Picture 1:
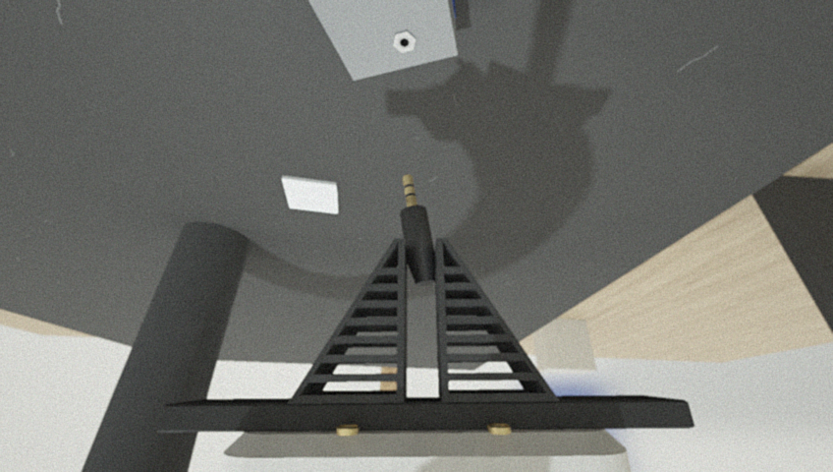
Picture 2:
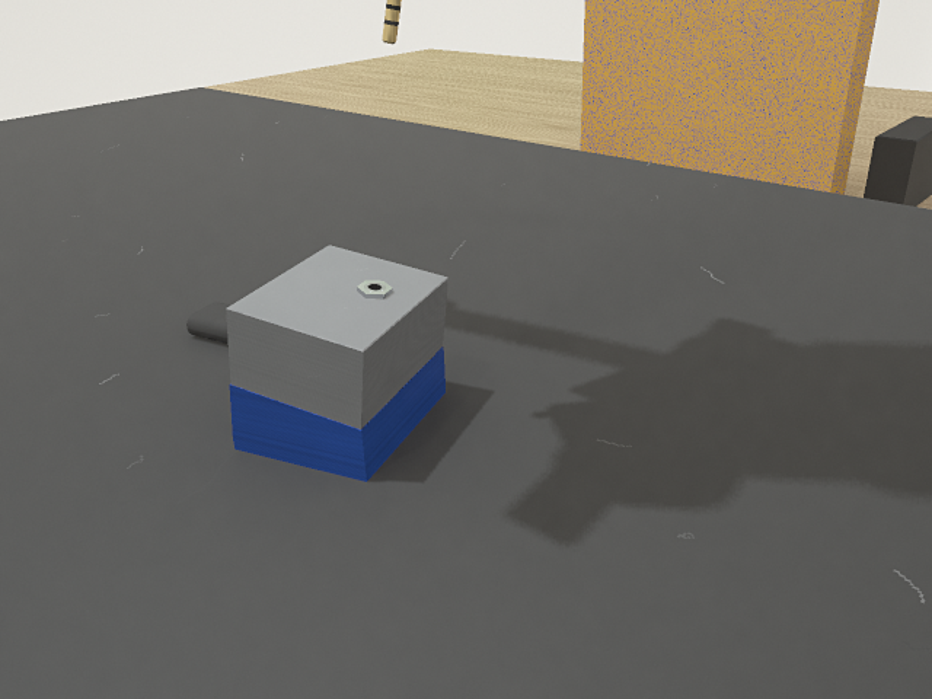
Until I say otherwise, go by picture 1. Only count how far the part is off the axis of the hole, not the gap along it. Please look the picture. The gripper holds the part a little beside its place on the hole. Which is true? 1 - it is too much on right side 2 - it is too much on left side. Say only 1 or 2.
1
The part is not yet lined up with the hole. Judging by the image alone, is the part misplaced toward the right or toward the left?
Toward the right
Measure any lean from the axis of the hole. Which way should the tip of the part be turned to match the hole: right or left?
Right
